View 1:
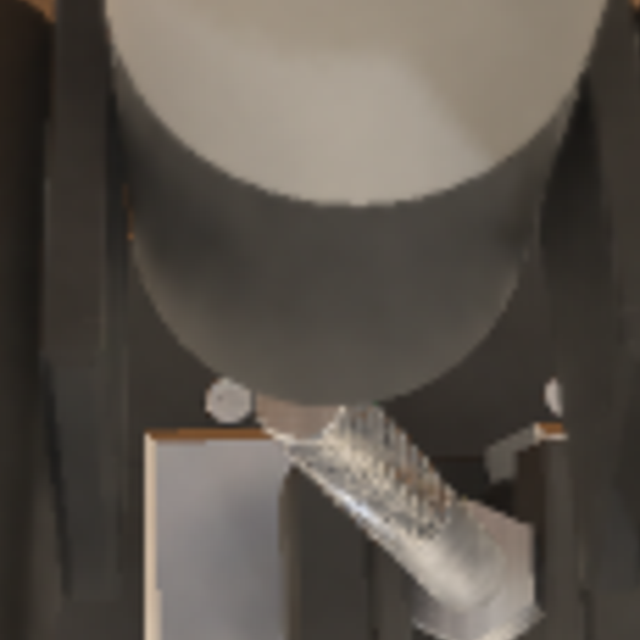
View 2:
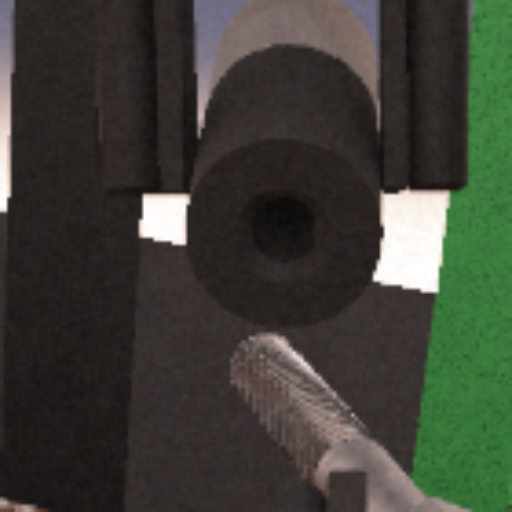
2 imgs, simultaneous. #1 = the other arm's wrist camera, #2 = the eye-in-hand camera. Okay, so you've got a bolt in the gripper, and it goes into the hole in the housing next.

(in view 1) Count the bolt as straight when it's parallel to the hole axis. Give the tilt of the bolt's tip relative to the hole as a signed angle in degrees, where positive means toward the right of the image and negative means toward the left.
-20°
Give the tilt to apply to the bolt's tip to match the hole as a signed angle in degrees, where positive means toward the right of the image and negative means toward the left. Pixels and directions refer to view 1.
+20°
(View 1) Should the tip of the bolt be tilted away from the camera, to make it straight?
No
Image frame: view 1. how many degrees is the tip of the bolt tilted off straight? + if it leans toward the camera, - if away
-3°
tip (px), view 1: [301, 393]
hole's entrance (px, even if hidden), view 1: [328, 216]
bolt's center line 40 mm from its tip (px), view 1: [478, 583]
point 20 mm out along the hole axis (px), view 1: [317, 341]
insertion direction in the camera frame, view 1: [0.00, -0.32, -0.95]
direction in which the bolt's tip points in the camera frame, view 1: [-0.34, -0.37, -0.87]
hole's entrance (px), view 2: [283, 236]
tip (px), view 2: [264, 366]
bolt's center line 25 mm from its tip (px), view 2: [368, 495]
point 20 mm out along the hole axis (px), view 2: [276, 332]
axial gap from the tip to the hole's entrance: 28 mm
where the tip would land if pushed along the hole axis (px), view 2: [275, 229]
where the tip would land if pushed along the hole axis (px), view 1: [313, 232]
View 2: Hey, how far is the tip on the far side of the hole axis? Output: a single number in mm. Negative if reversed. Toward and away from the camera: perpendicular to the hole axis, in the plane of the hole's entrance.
-1
